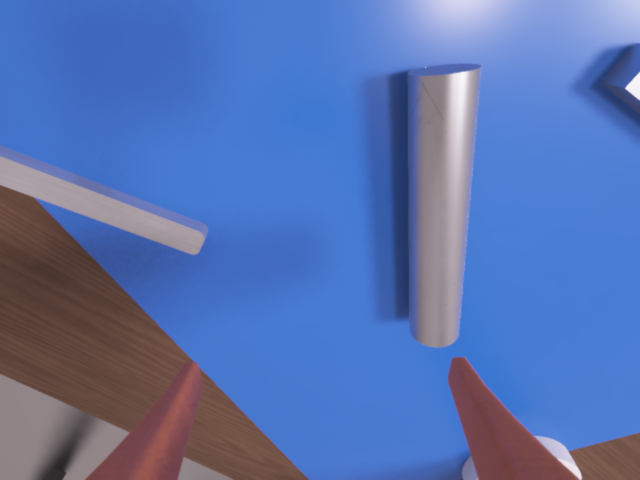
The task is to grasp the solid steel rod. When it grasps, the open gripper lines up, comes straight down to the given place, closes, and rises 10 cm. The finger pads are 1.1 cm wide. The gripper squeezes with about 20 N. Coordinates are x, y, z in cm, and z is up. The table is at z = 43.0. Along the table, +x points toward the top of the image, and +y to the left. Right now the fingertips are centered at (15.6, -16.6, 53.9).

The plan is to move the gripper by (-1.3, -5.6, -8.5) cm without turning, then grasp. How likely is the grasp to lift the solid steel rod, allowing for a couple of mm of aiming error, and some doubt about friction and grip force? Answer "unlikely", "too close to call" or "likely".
unlikely
